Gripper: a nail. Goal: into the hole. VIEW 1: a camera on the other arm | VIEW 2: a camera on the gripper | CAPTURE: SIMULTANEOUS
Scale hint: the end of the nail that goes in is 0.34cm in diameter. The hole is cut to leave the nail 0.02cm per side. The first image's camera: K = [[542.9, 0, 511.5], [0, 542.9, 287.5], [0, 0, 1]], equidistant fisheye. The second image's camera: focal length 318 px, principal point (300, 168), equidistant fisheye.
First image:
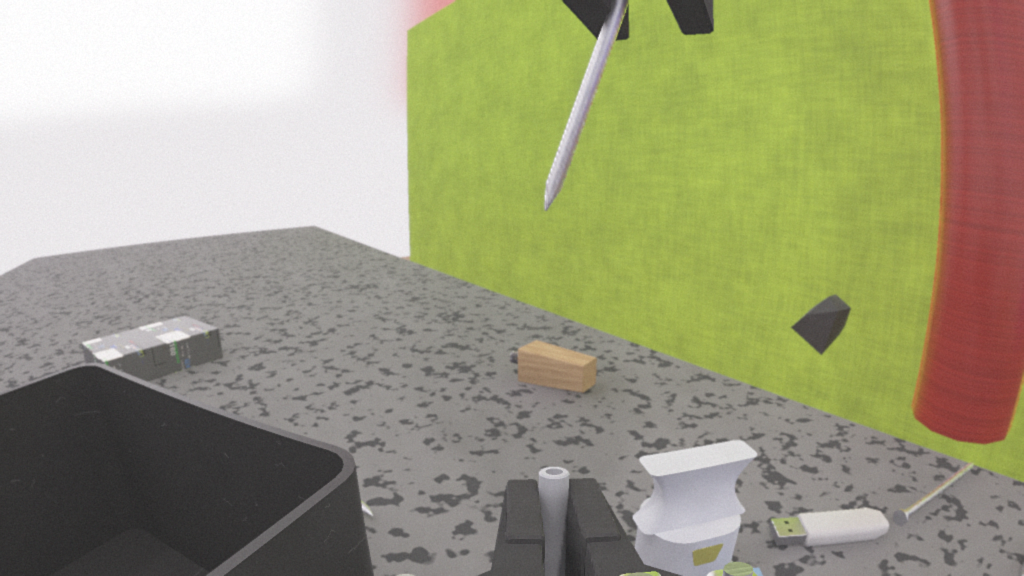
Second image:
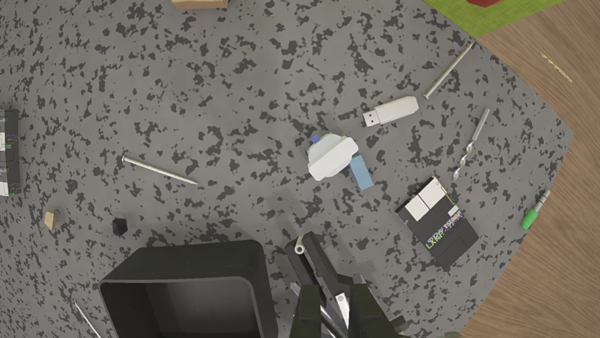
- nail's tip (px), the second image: (290, 282)
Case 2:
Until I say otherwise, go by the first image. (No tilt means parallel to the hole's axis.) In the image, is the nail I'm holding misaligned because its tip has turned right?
No
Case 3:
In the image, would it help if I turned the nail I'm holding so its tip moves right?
Yes
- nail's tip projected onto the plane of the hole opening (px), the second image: (298, 255)
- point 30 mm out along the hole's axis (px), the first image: (556, 334)
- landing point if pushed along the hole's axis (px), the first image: (542, 477)
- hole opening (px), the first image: (554, 471)
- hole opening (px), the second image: (299, 249)
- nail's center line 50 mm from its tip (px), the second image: (327, 322)
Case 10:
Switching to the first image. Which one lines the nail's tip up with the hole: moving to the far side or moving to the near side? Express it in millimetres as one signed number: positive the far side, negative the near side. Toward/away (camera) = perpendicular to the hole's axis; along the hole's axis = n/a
3.7
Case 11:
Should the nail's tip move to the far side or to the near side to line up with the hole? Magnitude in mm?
far side, 3.7 mm
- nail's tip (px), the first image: (545, 210)
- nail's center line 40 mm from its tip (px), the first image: (611, 26)
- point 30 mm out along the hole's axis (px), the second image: (295, 261)
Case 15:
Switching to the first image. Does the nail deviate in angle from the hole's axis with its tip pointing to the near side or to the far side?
far side
